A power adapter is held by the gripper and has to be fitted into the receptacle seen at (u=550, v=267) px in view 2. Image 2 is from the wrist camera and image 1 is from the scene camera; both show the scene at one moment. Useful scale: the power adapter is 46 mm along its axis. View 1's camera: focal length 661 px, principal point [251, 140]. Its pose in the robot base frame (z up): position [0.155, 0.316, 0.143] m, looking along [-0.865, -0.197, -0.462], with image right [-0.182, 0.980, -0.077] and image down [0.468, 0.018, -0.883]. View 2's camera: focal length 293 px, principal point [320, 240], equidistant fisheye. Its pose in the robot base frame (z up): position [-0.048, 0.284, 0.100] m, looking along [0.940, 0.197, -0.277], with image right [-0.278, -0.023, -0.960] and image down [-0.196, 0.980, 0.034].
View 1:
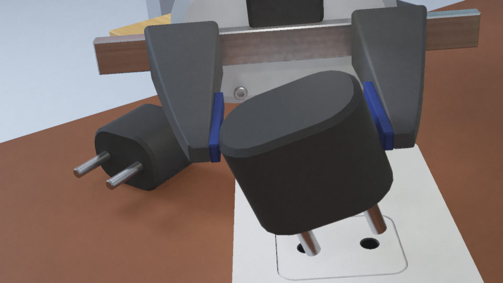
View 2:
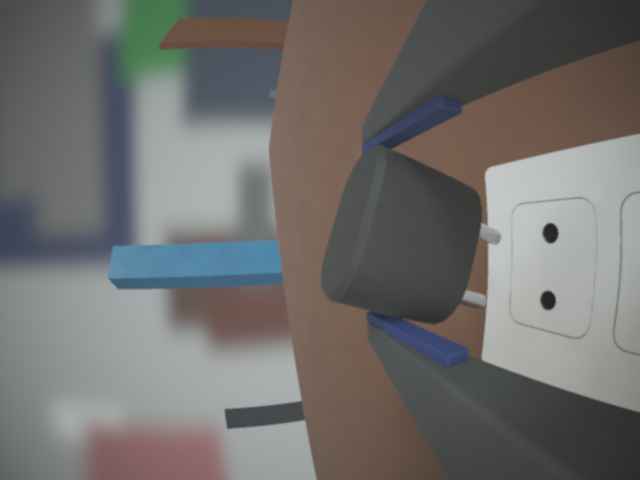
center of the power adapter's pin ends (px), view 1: [346, 241]
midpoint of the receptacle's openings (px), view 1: [338, 245]
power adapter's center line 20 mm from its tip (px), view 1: [321, 187]
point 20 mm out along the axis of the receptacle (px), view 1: [336, 189]
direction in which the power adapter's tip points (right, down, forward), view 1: [0.39, 0.77, 0.50]
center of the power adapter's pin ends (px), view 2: [490, 270]
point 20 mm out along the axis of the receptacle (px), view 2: [511, 275]
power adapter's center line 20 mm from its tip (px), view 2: [438, 251]
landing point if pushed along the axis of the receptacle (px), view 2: [513, 266]
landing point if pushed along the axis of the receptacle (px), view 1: [346, 275]
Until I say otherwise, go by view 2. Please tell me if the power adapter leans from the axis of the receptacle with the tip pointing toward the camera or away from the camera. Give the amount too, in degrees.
toward, 1 degree
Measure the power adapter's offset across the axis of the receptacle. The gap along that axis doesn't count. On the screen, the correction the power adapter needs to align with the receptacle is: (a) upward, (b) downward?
(b) downward
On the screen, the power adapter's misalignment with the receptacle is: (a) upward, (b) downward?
(a) upward
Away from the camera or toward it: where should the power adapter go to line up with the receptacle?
Toward it
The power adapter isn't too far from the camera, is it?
Yes, it is.
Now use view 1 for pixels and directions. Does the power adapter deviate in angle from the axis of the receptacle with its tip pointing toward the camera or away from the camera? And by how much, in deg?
away, 7 degrees
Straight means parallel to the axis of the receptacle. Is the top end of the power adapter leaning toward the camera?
Yes
